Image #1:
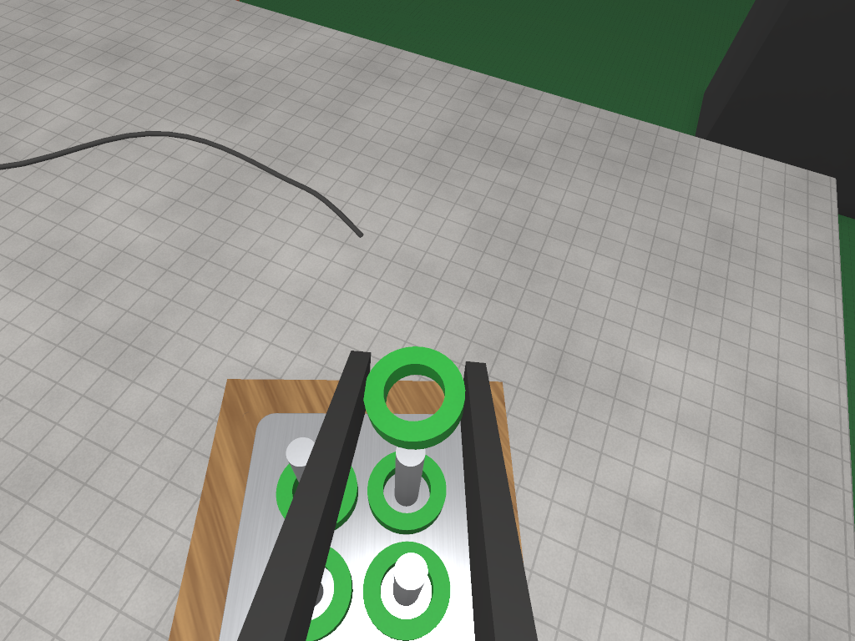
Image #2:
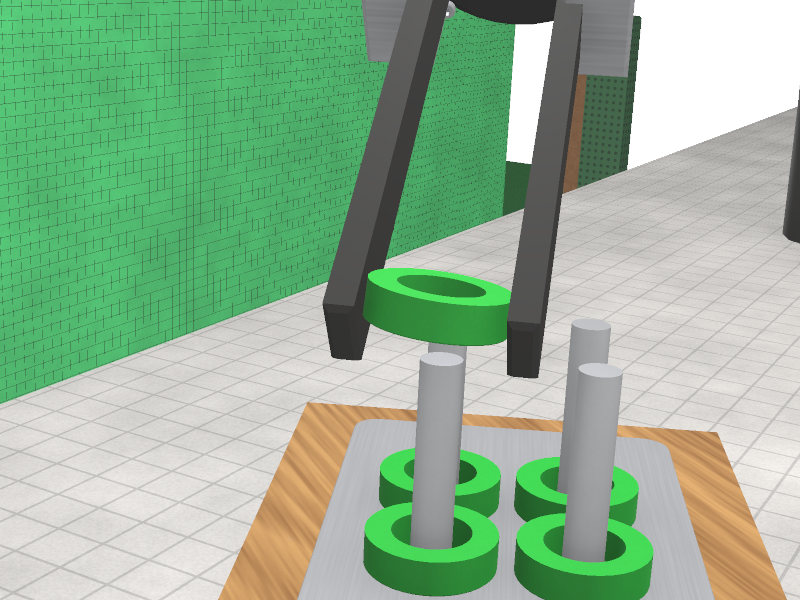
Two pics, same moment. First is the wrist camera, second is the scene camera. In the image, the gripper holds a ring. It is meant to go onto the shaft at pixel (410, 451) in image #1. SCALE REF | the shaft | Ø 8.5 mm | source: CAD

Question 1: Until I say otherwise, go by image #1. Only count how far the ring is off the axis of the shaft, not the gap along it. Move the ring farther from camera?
No

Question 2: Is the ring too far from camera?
Yes

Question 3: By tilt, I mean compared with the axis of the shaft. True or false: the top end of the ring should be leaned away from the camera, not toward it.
True

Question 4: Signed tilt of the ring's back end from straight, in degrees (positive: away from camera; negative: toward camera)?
-4°

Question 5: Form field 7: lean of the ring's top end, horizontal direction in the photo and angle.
Left, 5°

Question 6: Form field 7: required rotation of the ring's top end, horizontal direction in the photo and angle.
Right, 5°
